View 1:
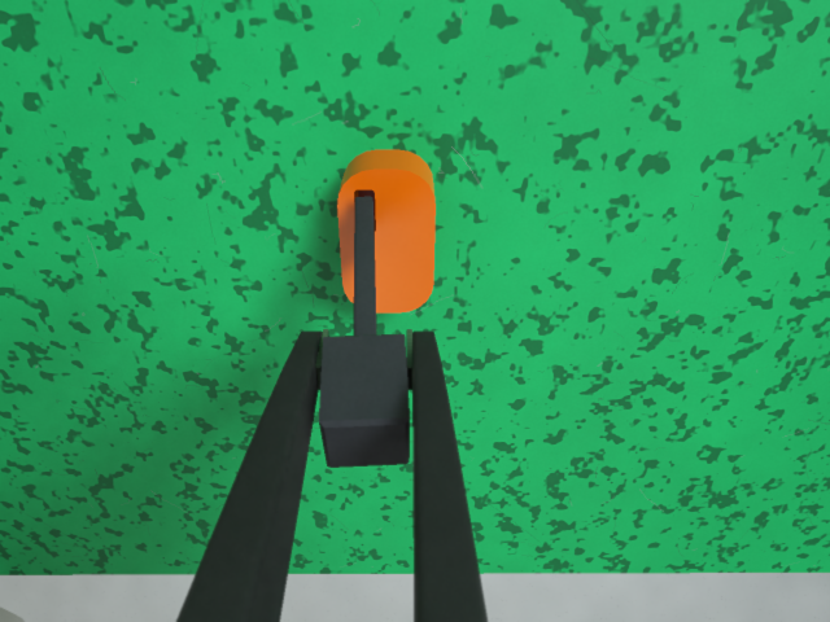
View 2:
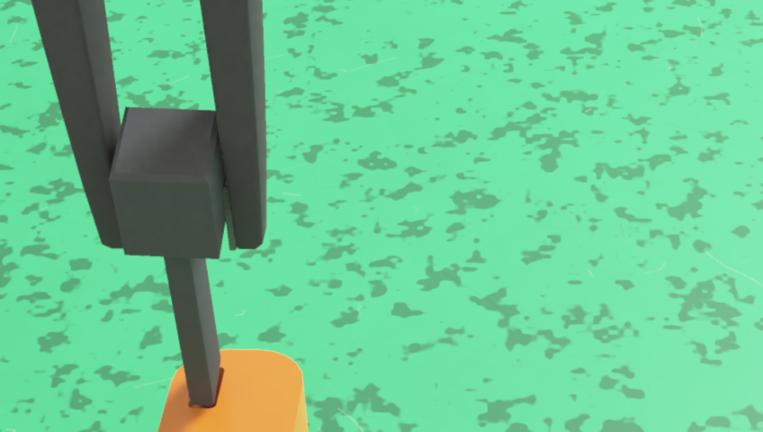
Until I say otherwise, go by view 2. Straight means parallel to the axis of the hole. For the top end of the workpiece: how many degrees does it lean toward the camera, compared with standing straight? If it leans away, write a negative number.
+16°

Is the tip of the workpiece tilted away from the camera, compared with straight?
Yes
